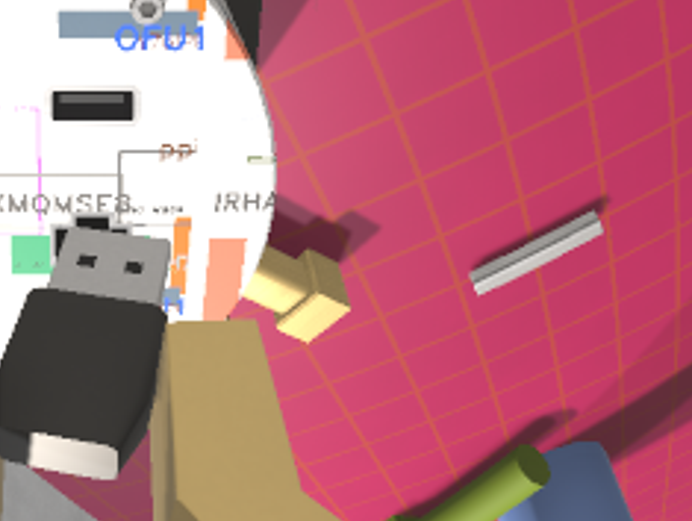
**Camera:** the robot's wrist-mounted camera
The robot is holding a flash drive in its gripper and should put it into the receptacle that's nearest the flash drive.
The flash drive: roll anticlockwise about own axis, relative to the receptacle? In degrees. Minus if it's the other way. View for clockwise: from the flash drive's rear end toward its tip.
0
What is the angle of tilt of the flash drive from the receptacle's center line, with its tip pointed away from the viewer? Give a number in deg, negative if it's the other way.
-5
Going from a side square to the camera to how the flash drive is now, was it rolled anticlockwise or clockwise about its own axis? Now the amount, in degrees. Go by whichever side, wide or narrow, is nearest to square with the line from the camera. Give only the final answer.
11 degrees anticlockwise
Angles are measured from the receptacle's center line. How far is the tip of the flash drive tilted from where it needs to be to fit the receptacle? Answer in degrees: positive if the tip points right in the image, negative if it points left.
+13°
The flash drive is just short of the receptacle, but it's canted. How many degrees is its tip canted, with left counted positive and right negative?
-13°
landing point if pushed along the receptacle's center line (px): (110, 108)
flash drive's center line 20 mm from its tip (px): (80, 374)
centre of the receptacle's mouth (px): (92, 106)
